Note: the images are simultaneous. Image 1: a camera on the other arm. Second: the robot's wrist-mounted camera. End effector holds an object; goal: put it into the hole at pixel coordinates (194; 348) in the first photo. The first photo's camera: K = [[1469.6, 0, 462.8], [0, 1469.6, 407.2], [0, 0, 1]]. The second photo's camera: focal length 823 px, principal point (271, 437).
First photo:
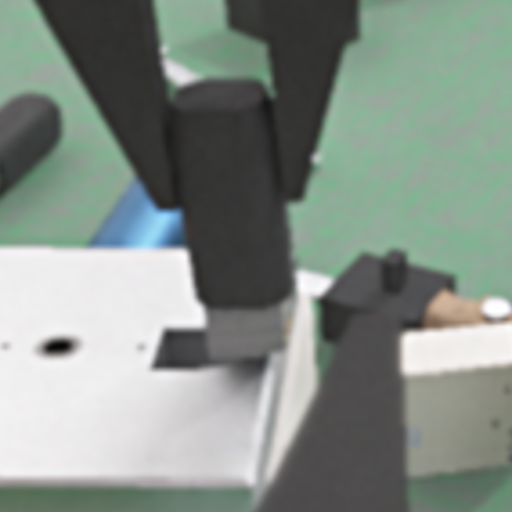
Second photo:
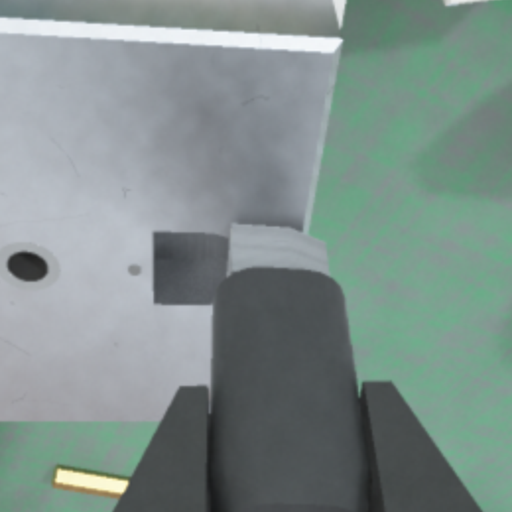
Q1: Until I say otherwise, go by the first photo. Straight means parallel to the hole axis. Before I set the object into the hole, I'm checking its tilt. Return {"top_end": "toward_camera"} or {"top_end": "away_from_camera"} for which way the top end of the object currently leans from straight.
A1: {"top_end": "away_from_camera"}
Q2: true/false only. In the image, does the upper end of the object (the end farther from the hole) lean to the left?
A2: true
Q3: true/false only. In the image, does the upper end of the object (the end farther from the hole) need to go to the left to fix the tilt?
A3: false
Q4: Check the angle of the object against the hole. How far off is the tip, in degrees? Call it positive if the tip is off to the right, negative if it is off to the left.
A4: +2°
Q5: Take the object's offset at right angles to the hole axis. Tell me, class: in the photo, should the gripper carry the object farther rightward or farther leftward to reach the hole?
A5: It should carry it farther leftward.
